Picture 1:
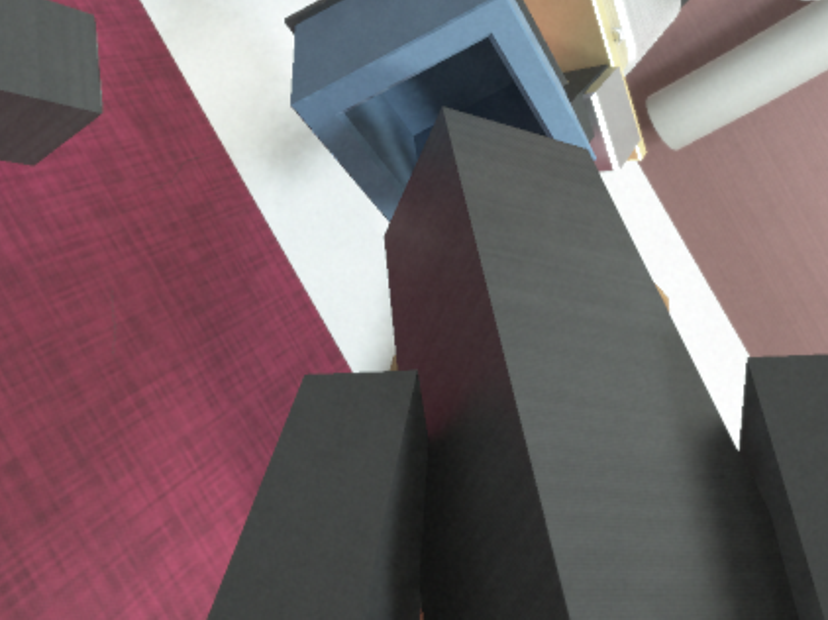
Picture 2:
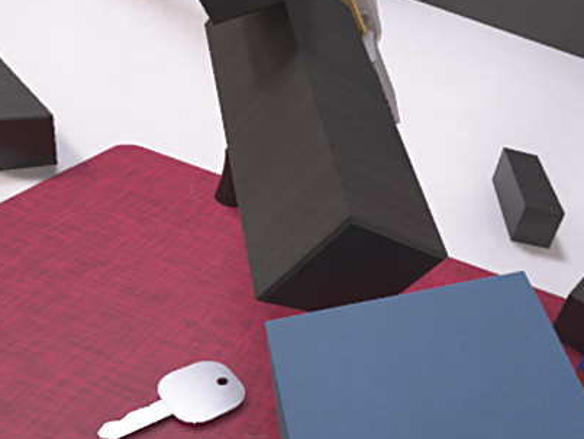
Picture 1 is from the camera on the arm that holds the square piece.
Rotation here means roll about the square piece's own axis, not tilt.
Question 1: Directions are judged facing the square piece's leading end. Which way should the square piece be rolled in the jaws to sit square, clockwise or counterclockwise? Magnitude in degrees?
clockwise, 29 degrees

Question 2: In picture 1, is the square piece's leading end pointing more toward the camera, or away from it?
away

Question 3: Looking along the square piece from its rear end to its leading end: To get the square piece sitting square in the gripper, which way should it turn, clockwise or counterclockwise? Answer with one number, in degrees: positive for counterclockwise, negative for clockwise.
29

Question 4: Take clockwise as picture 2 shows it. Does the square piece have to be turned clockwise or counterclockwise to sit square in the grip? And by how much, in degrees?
clockwise, 29 degrees
